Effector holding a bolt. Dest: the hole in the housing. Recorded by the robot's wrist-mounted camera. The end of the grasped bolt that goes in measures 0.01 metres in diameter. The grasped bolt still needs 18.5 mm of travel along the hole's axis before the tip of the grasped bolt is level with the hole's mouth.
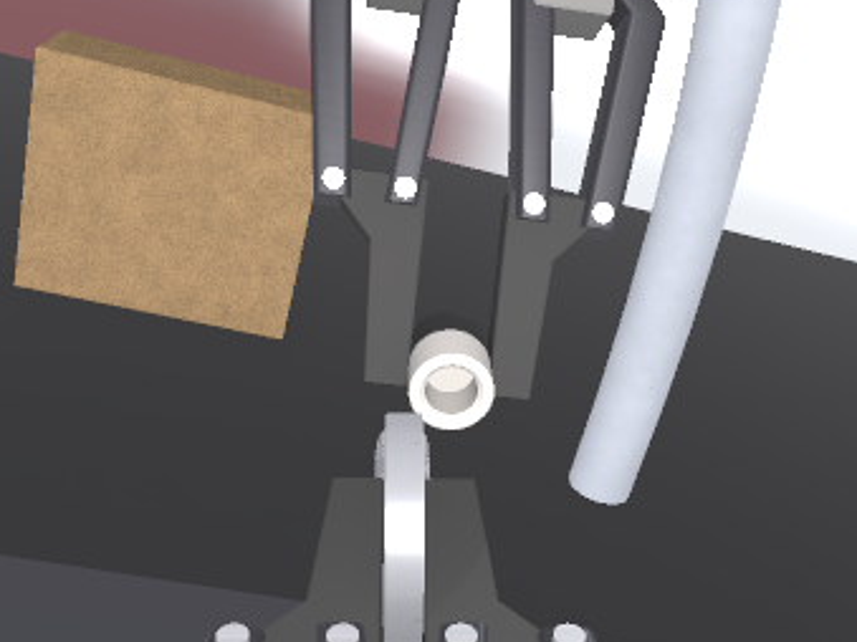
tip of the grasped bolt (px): (402, 445)
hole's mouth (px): (451, 393)
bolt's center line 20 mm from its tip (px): (402, 500)
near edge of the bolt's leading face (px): (401, 423)
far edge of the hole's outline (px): (452, 416)
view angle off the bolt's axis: 28°
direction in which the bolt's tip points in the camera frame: [-0.05, -0.44, 0.90]
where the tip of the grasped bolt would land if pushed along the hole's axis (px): (402, 400)
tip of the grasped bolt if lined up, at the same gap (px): (455, 437)
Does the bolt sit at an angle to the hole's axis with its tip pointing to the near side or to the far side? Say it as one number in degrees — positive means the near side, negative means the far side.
-1
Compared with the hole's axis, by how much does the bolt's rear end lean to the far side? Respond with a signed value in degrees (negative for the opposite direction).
-1
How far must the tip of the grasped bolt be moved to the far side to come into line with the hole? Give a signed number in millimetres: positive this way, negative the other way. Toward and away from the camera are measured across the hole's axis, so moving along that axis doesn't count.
-1
